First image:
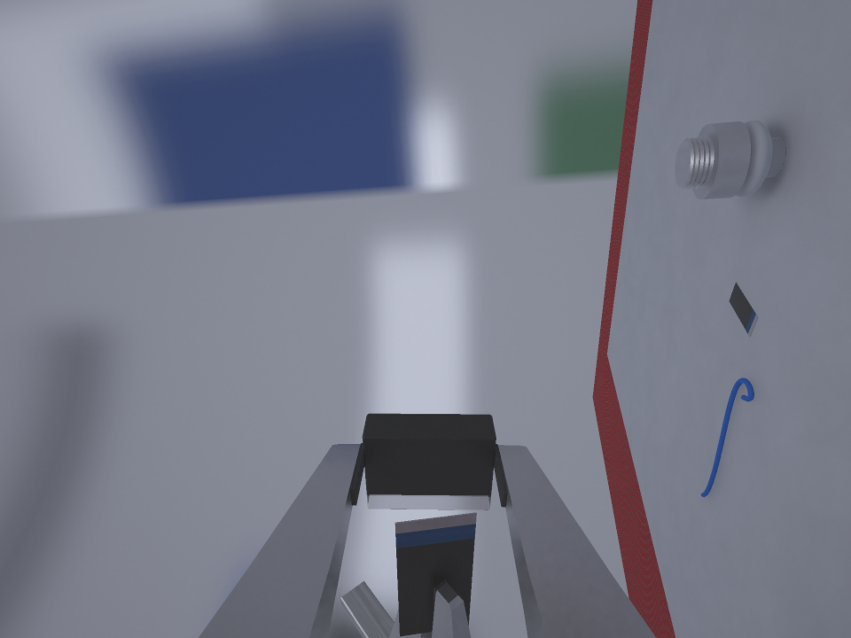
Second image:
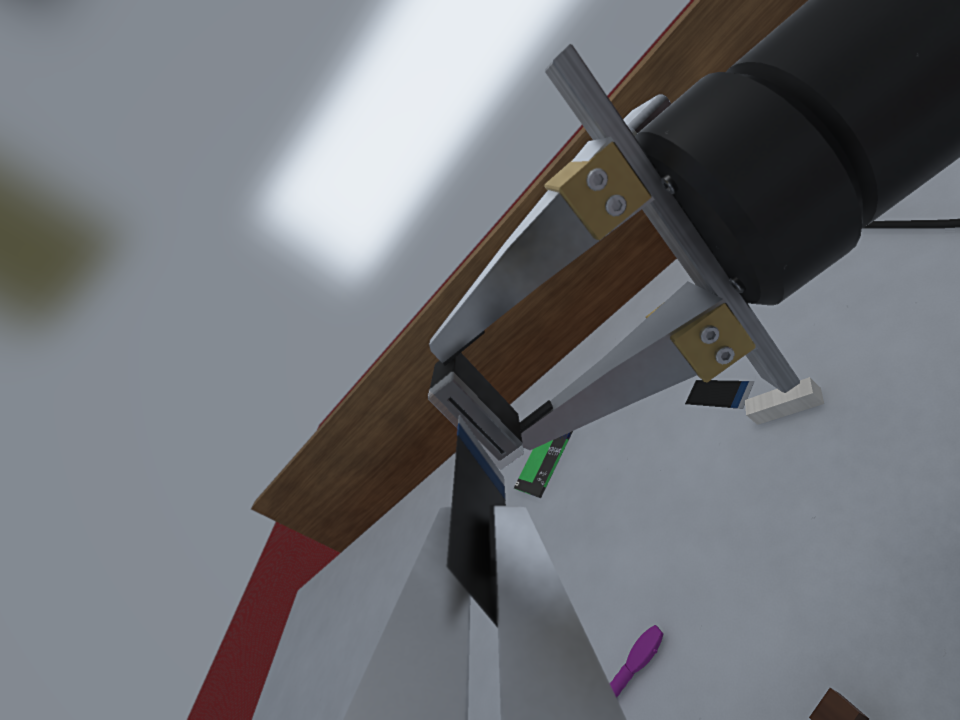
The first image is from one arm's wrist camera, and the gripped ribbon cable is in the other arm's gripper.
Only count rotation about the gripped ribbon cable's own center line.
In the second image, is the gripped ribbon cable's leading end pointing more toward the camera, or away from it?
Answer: Away

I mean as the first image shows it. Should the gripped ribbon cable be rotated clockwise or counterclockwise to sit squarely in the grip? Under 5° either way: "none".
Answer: Counterclockwise

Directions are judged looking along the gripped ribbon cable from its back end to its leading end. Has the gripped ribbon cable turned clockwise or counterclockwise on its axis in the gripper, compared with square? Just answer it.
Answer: Counterclockwise
